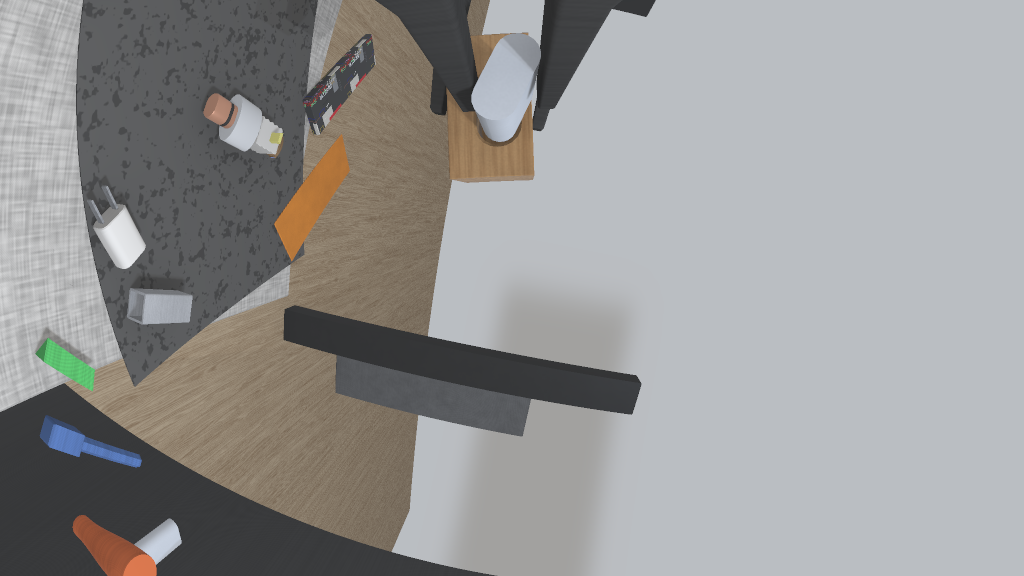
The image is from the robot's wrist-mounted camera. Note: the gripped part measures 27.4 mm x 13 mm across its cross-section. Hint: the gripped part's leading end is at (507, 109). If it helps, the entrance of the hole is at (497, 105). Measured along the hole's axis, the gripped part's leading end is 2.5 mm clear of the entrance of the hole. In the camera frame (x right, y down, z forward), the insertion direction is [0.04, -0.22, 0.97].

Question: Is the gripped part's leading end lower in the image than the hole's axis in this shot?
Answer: yes
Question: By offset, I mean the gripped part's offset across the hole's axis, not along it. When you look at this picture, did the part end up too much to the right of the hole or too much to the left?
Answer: right
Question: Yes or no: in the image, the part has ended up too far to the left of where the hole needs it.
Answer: No
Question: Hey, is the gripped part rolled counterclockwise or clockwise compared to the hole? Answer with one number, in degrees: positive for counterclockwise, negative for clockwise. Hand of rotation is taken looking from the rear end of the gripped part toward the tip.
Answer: -27
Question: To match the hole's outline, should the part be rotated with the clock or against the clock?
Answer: against
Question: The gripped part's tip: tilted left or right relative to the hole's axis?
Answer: left
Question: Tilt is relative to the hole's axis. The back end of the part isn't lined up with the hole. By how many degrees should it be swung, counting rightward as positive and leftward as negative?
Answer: -2°
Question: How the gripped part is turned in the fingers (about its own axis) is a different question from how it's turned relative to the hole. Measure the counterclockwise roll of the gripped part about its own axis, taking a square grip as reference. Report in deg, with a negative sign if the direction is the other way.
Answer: -27
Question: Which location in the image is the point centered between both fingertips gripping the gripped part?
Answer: (508, 96)
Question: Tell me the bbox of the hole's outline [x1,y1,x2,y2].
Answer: [475, 69, 519, 143]
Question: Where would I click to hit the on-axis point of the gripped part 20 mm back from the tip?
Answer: (507, 97)
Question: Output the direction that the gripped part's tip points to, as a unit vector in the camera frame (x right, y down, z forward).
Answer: [0.00, -0.22, 0.97]
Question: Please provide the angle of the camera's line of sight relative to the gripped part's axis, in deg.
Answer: 12°
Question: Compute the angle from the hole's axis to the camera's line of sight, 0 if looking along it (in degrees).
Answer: 13°
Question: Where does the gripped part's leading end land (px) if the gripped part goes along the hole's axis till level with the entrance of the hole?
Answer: (508, 110)
